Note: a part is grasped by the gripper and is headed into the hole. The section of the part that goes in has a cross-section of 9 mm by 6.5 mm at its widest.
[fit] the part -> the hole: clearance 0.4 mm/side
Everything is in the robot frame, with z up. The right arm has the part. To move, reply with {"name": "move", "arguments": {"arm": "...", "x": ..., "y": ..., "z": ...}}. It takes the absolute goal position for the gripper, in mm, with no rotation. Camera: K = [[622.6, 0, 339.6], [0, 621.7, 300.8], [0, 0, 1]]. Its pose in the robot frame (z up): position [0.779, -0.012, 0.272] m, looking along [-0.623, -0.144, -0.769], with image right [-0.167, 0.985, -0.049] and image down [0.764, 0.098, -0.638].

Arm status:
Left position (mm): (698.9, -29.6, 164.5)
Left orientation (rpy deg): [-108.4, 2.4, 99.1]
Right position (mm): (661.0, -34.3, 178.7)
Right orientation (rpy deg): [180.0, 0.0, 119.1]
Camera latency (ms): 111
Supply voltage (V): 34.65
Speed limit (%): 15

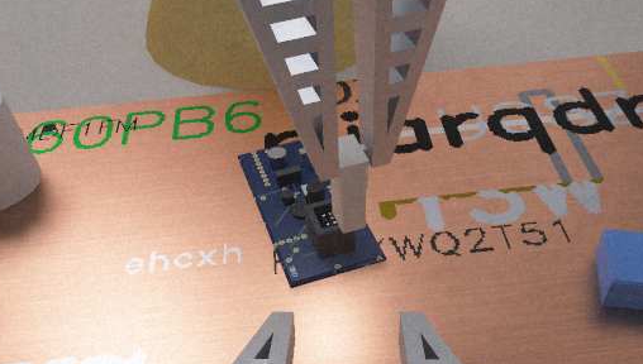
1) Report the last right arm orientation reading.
[180.0, 0.0, 119.1]
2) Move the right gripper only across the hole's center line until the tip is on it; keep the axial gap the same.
{"name": "move", "arguments": {"arm": "right", "x": 648.5, "y": -42.6, "z": 178.7}}
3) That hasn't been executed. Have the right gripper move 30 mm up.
{"name": "move", "arguments": {"arm": "right", "x": 661.0, "y": -34.3, "z": 208.7}}
